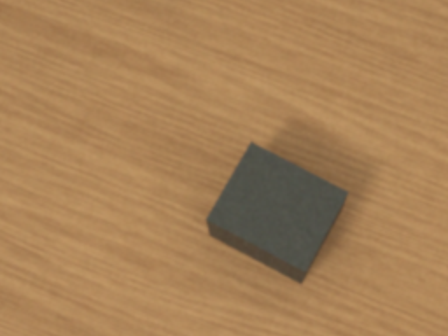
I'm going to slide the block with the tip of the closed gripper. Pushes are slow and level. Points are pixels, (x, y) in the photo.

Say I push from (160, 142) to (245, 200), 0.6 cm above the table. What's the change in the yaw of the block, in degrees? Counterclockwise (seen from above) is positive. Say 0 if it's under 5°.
0
